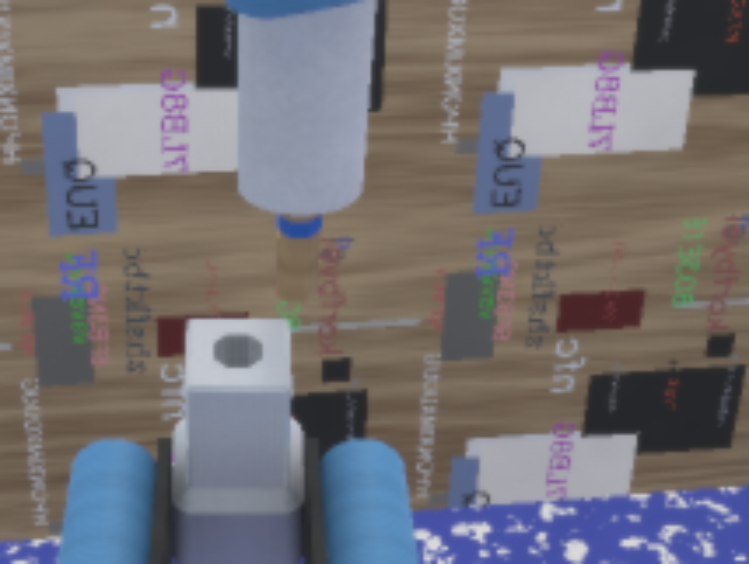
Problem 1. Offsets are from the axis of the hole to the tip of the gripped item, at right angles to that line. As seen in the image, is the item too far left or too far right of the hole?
Too far right

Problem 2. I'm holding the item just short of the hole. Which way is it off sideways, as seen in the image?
Right.

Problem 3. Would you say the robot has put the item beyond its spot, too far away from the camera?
Yes

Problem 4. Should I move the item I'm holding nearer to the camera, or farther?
I should move it nearer.

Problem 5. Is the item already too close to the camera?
No
